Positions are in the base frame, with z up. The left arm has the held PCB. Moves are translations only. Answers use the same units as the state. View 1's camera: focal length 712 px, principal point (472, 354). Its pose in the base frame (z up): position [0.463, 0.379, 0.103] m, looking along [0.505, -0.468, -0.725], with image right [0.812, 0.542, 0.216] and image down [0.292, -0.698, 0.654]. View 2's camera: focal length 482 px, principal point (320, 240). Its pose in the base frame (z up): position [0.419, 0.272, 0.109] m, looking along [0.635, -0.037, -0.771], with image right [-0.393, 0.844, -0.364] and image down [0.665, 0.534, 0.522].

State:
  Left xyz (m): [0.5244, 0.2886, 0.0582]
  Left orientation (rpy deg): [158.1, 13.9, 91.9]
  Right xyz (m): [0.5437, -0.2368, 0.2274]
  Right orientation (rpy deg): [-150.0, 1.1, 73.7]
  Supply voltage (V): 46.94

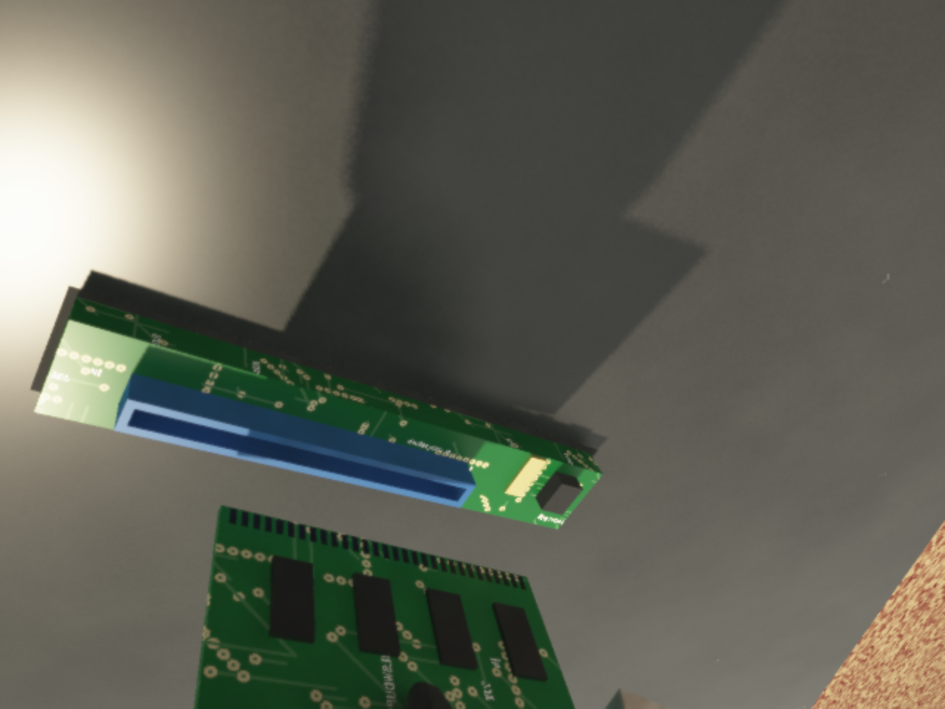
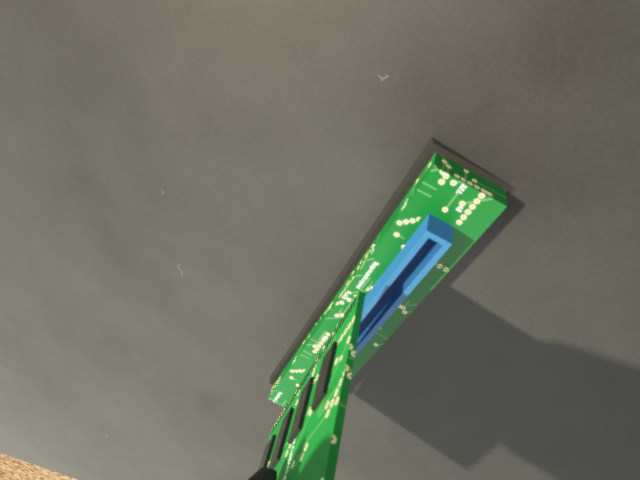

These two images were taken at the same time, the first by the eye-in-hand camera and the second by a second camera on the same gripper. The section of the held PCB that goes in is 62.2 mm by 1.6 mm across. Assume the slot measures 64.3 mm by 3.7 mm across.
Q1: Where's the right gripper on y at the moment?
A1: -0.2368

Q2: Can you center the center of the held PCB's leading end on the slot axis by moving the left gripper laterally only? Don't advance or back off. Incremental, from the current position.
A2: [-0.0162, 0.0073, -0.0009]

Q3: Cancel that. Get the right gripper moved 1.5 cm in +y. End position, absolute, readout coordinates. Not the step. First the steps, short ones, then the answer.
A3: Now at [0.5437, -0.2368, 0.2274]
Move by [0.0000, 0.0150, 0.0000]
x: 0.5437 + 0.0000 = 0.5437
y: -0.2368 + 0.0150 = -0.2218
z: 0.2274 + 0.0000 = 0.2274
Answer: [0.5437, -0.2218, 0.2274]

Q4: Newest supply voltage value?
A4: 46.94 V
